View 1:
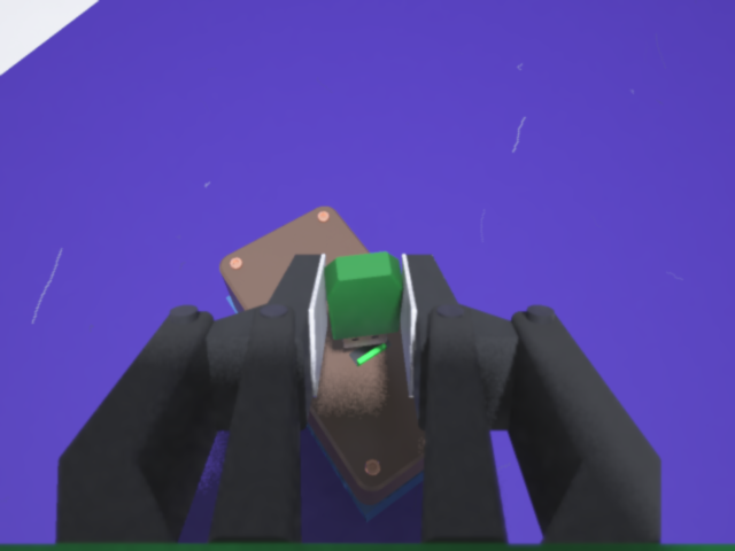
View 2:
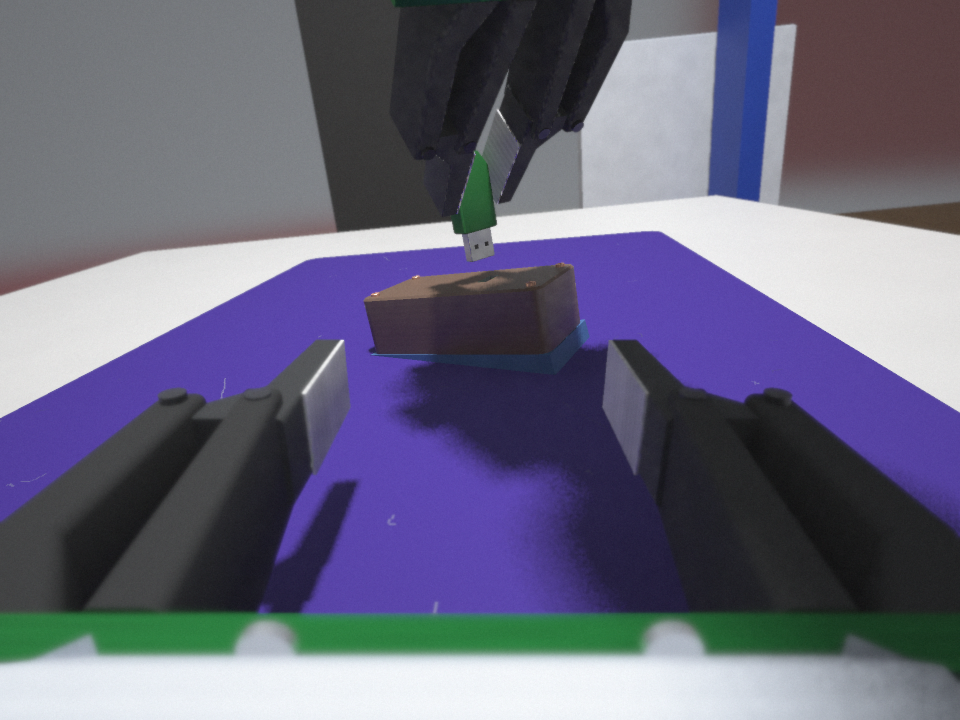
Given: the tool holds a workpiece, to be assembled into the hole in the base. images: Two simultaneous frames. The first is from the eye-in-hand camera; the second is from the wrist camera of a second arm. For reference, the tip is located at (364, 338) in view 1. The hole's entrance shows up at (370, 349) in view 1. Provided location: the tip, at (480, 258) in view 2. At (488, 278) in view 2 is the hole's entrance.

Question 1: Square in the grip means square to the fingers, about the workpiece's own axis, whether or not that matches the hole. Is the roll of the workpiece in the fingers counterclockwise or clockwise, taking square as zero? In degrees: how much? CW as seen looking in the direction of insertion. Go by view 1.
counterclockwise, 8 degrees
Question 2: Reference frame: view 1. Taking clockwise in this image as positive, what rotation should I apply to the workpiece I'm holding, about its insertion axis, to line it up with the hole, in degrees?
-27°
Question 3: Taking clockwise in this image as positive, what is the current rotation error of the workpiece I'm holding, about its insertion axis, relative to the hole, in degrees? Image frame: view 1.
+27°
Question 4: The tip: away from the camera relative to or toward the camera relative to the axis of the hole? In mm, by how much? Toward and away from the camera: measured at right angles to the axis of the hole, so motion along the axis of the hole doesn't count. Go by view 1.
toward, 0.5 mm
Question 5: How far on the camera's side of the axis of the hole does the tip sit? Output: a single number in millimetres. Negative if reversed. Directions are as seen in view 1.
+0.5
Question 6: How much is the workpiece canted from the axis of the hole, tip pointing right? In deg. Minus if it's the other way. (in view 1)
+1
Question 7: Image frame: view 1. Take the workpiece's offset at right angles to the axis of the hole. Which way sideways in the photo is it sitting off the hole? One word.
left
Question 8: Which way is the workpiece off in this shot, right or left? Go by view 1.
It's off to the left.
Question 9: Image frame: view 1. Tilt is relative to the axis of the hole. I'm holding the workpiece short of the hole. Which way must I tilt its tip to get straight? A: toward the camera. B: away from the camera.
A
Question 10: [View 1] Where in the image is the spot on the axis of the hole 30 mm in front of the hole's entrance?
(373, 303)
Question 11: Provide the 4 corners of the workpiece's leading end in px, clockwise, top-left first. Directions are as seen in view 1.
(342, 333), (384, 328), (386, 343), (343, 348)
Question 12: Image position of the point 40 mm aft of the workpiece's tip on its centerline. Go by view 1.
(363, 271)
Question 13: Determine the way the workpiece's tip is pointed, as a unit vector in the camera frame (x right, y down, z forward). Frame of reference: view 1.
[0.00, 0.46, 0.89]
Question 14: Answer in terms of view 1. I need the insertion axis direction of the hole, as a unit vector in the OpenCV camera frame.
[-0.02, 0.50, 0.87]
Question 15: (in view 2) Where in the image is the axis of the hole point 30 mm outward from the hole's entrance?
(476, 207)
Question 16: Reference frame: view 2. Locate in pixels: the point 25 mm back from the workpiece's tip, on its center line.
(470, 197)
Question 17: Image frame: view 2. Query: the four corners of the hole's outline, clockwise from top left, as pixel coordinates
(476, 282), (489, 275), (499, 274), (486, 281)
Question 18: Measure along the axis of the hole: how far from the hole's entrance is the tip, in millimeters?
9.3 mm
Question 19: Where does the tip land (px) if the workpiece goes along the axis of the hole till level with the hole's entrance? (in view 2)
(484, 279)
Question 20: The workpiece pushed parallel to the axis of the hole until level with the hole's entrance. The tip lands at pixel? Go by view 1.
(363, 350)
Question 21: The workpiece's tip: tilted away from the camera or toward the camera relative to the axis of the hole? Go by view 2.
away
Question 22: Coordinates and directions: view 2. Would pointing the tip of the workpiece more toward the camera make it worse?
No
